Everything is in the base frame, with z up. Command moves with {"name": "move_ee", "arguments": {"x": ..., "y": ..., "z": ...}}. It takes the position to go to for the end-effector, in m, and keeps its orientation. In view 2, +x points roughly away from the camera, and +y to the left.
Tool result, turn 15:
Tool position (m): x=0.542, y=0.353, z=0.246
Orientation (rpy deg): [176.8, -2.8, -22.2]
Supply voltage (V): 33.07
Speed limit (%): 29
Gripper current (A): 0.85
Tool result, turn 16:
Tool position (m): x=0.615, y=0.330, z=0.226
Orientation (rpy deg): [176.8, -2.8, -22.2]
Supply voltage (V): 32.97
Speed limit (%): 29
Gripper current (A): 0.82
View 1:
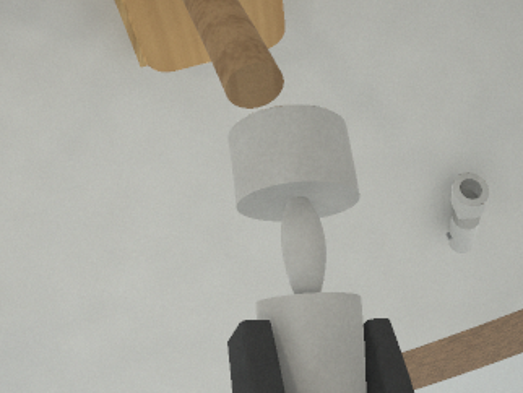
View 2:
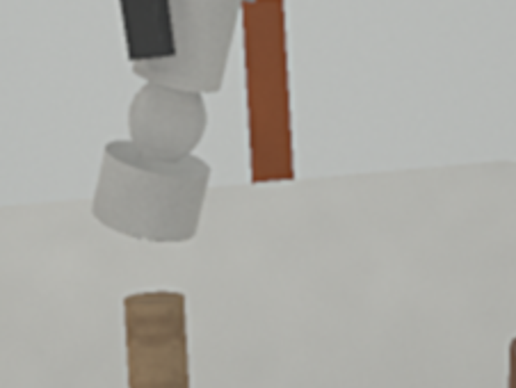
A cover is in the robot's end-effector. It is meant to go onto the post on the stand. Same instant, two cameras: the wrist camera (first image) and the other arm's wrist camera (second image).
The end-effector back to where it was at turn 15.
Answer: {"name": "move_ee", "arguments": {"x": 0.542, "y": 0.353, "z": 0.246}}

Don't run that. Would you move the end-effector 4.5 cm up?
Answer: {"name": "move_ee", "arguments": {"x": 0.615, "y": 0.330, "z": 0.271}}
